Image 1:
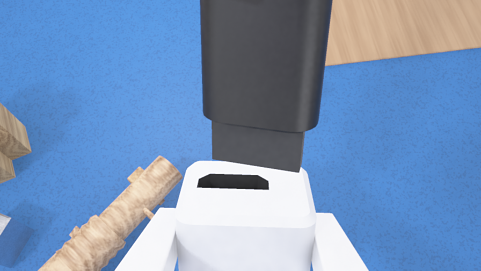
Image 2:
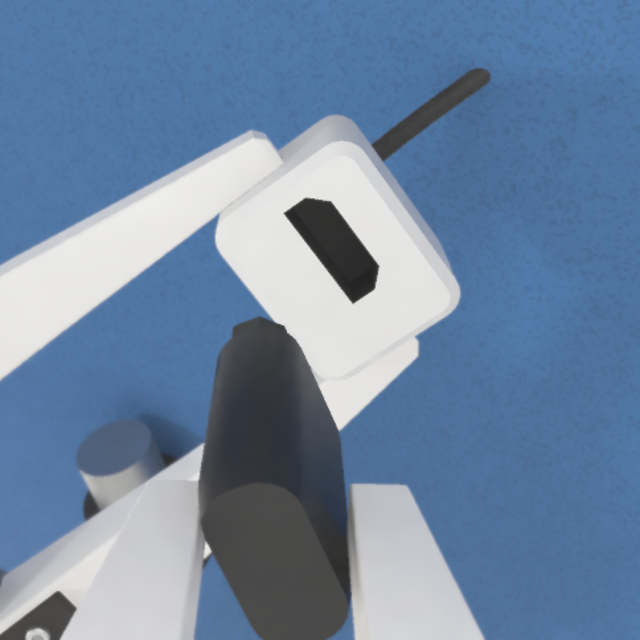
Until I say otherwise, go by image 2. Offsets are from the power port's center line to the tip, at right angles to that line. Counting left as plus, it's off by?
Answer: 10.4 mm
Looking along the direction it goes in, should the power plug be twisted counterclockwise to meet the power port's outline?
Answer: Yes.
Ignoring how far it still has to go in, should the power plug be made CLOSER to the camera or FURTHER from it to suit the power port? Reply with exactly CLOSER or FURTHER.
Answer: CLOSER
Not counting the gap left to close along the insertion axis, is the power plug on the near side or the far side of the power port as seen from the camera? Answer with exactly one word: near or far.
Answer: far
